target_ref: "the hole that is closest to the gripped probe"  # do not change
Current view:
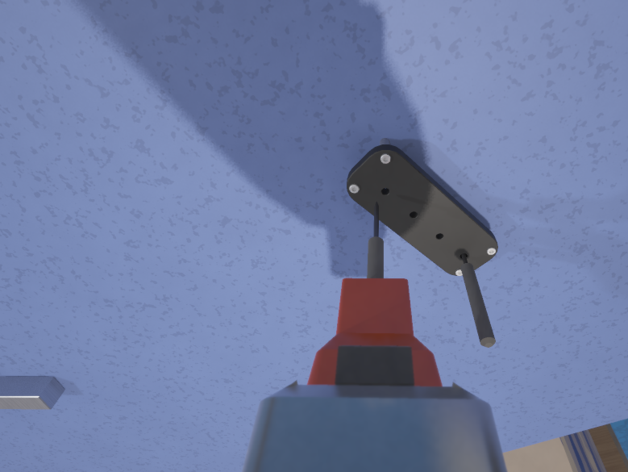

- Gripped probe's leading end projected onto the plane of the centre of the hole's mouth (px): (376, 192)
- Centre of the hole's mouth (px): (385, 191)
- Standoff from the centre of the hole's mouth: 8.2 mm
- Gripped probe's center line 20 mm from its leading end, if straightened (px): (376, 228)
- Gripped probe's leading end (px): (376, 201)
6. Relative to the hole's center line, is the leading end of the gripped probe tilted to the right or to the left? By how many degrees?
1° right
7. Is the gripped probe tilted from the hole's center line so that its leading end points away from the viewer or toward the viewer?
Toward
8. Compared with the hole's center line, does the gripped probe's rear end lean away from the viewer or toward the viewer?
Away
